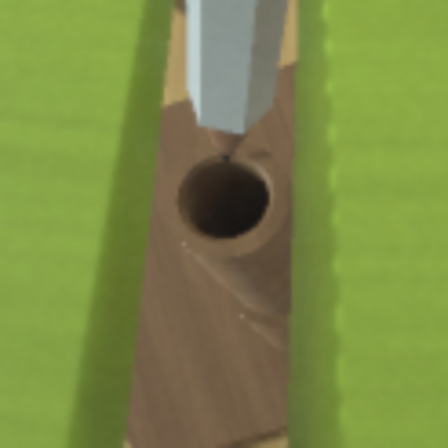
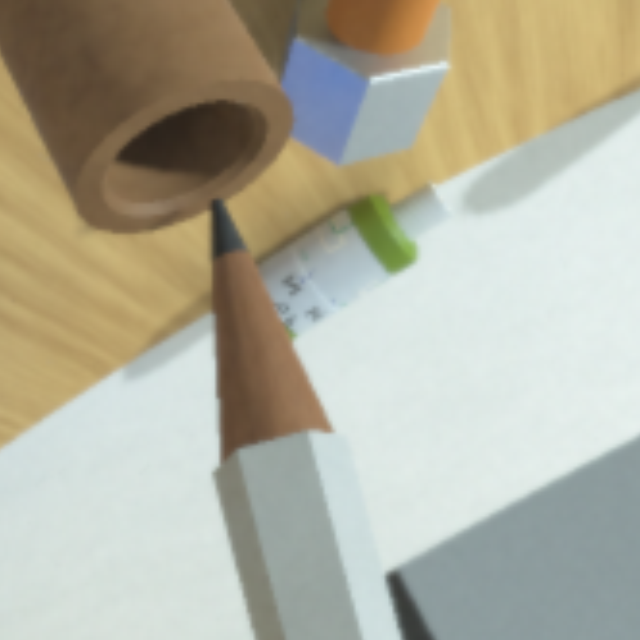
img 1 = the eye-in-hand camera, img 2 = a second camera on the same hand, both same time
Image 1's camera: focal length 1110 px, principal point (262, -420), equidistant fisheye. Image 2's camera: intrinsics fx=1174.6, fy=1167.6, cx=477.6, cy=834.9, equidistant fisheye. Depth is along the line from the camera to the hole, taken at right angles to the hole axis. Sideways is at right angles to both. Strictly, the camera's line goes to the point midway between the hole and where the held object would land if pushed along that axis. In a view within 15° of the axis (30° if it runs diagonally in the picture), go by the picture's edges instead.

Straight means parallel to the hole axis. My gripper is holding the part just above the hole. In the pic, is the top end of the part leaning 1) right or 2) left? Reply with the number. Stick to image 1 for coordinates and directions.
1

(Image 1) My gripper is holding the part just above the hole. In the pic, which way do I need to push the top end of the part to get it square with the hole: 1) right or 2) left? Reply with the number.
2

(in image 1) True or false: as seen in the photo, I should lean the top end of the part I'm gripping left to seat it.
True

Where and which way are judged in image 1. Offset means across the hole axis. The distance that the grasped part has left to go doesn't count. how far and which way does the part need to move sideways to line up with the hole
3 mm left

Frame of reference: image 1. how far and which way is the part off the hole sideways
3 mm right

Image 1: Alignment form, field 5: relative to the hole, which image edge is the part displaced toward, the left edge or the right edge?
Right edge

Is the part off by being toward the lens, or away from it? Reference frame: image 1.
Away from the lens, 5 mm.
